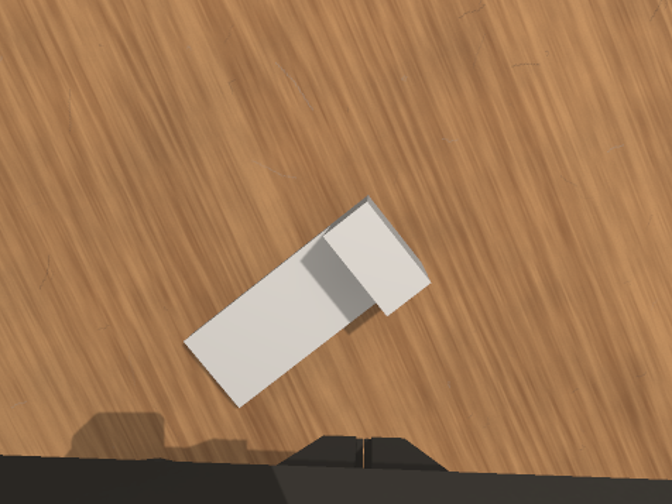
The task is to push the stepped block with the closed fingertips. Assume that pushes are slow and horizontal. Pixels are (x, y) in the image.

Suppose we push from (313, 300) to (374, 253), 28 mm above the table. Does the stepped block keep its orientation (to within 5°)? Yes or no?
Yes
